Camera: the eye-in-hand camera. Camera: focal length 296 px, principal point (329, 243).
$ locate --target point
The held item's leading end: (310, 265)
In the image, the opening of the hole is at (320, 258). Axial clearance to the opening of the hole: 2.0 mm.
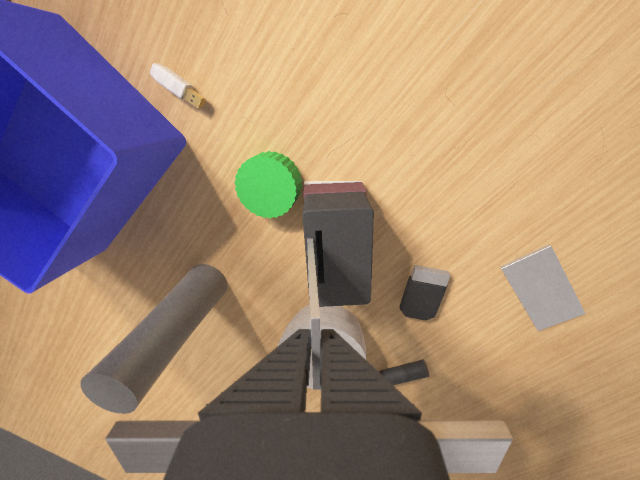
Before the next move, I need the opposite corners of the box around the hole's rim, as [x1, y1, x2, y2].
[315, 230, 324, 283]
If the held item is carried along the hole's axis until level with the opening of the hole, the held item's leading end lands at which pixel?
(310, 264)
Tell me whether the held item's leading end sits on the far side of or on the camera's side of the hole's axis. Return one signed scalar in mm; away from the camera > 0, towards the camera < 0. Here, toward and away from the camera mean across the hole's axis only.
4.5
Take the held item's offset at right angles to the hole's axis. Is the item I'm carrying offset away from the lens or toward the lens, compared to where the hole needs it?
It's offset away from the lens.
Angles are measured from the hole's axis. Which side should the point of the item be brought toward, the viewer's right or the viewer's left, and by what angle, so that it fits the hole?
The viewer's right, 3°
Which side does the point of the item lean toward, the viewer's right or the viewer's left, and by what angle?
The viewer's left, 3°
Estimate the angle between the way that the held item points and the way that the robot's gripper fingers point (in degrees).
6 degrees
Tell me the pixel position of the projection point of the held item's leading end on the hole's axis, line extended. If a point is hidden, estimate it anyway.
(320, 259)
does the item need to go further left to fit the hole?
no
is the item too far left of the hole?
yes
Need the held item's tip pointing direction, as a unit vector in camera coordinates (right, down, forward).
[-0.09, -0.41, 0.91]
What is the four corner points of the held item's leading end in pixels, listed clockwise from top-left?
(307, 238), (312, 238), (314, 291), (309, 291)
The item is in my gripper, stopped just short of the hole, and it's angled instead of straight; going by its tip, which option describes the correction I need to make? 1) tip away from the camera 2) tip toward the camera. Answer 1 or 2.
2
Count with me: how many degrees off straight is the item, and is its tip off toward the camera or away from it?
2 degrees, away from the camera.
